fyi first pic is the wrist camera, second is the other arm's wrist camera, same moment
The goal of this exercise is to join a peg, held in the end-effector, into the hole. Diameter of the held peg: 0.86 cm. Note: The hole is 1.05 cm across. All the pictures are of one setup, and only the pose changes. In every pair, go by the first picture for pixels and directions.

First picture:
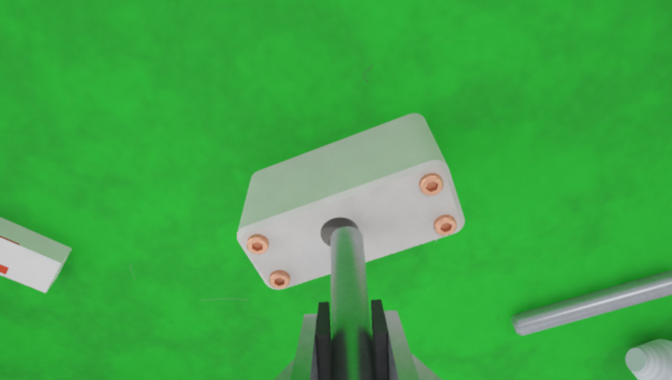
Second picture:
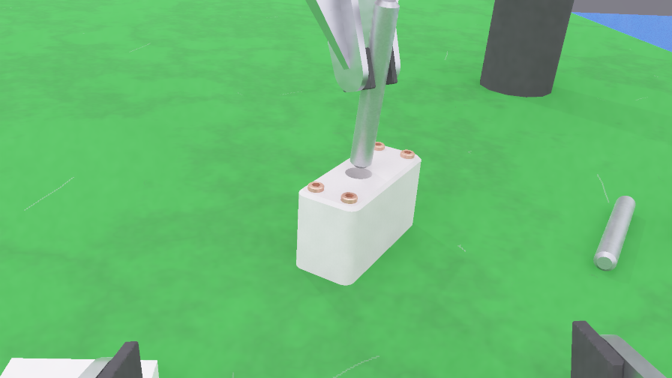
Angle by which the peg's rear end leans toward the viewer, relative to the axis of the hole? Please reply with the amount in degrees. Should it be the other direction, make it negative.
-6.6
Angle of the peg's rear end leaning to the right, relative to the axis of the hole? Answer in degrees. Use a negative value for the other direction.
-1.1
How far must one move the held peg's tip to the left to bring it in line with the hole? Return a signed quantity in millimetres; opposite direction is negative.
2
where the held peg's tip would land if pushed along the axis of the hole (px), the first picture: (346, 228)

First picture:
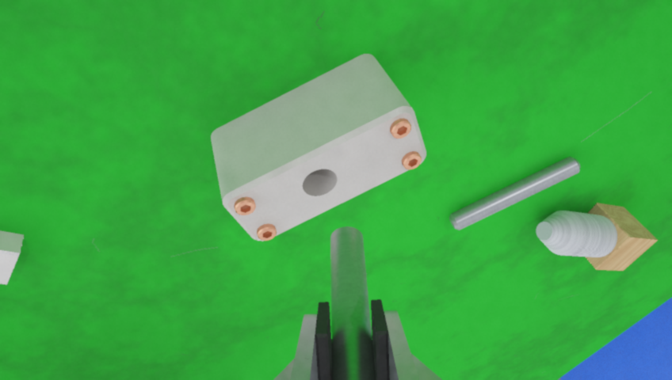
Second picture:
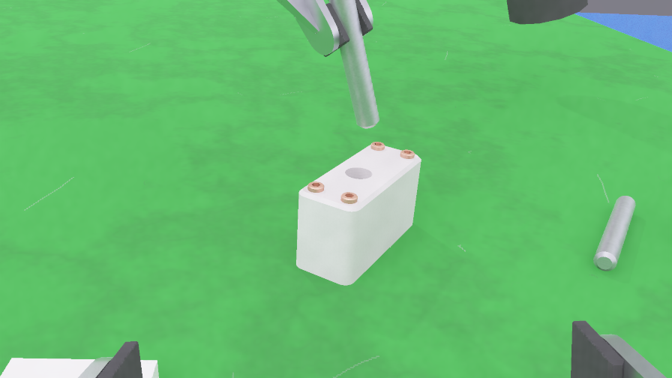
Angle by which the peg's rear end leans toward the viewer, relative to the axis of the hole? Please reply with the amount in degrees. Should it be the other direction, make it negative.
10.2
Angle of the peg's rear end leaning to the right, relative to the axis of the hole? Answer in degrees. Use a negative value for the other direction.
-13.7
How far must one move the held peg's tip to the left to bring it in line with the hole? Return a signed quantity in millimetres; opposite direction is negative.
1
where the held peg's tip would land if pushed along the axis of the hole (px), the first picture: (325, 185)
